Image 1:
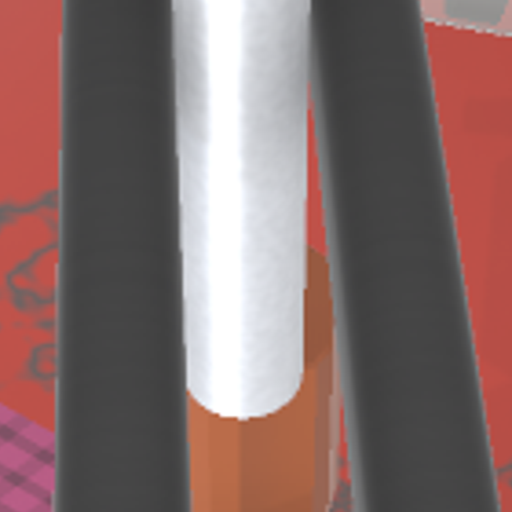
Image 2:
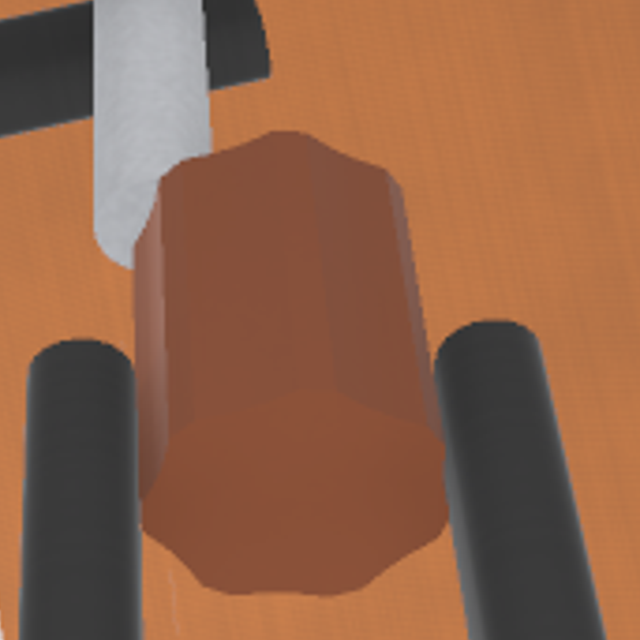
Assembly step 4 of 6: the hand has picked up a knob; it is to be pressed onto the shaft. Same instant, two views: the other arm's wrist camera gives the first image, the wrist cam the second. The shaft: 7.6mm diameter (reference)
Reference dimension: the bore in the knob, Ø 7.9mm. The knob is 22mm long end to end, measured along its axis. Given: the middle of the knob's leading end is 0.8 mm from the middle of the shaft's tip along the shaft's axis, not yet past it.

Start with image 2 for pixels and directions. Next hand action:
Move the knob 7 mm left and 1 mm towards the camera. Then guide it straight on.
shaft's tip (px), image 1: [243, 370]
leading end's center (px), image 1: [218, 296]
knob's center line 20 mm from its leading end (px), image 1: [221, 486]
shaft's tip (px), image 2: [155, 227]
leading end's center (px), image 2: [273, 237]
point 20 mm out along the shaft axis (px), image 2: [163, 468]
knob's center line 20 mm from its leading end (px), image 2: [296, 480]
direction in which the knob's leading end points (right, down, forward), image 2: [-0.07, -0.69, 0.72]
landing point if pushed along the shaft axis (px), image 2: [272, 229]
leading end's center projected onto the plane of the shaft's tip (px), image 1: [218, 287]
